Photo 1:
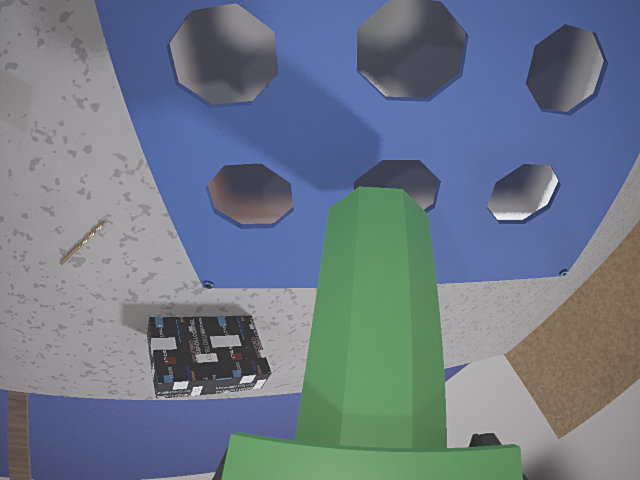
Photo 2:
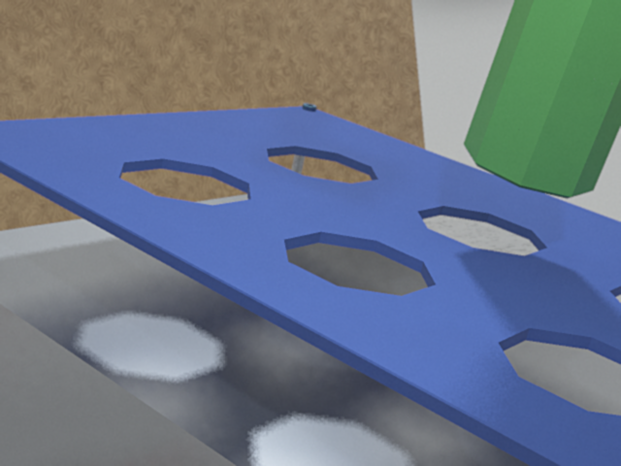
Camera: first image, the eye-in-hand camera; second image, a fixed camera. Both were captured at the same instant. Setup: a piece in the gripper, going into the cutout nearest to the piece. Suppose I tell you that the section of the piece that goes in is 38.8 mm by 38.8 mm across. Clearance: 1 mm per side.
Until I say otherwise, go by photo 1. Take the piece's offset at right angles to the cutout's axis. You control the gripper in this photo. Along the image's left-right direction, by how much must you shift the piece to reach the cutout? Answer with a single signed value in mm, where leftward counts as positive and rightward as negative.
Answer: -10.7 mm

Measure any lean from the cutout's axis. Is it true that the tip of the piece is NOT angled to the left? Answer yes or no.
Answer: yes

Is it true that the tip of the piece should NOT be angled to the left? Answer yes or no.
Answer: no

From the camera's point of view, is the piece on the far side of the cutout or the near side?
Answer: The near side

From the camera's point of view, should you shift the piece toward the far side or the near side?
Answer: The far side

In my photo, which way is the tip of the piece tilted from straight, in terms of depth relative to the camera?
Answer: Away from the camera

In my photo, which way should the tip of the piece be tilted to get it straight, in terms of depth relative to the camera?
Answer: Toward the camera

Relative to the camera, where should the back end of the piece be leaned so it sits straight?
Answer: Away from the camera
